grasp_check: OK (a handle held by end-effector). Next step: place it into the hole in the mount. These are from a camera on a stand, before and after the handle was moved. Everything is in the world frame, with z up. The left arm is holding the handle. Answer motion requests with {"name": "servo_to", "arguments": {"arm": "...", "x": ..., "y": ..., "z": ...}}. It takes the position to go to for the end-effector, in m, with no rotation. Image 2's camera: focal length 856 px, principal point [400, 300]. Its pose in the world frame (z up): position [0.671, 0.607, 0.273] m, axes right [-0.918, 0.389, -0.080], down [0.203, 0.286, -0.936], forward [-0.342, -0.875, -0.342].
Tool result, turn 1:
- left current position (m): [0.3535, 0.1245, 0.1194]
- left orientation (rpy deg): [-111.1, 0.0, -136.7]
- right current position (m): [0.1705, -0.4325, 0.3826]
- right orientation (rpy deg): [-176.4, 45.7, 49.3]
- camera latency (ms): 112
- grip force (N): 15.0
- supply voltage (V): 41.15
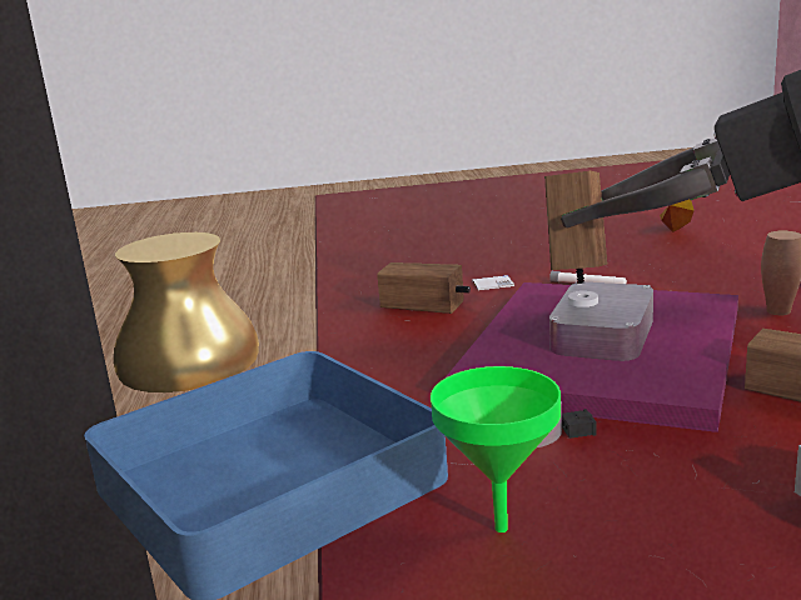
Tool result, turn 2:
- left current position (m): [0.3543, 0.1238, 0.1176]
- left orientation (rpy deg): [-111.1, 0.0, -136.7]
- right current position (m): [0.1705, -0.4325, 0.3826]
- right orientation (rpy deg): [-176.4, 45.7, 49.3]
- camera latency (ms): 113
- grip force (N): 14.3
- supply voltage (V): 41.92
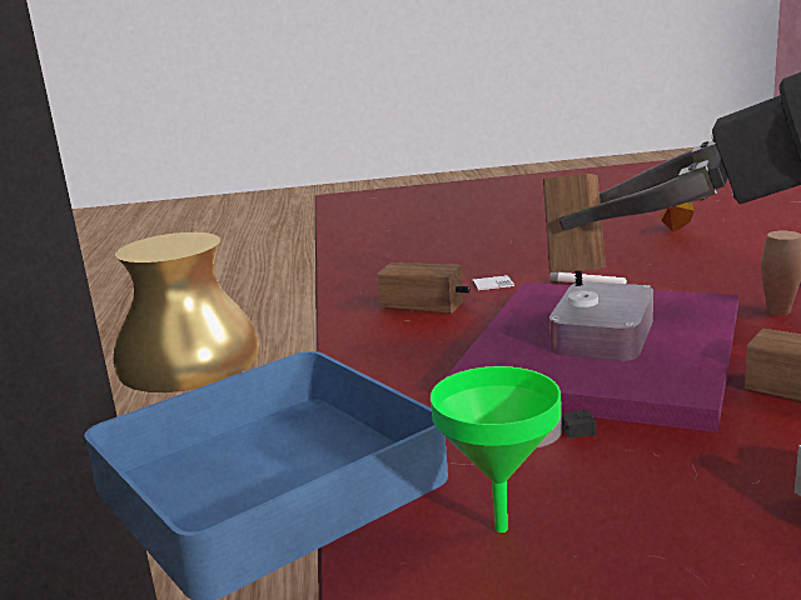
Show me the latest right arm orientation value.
[-176.4, 45.7, 49.3]

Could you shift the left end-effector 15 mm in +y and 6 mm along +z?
{"name": "servo_to", "arguments": {"arm": "left", "x": 0.3543, "y": 0.1388, "z": 0.1236}}
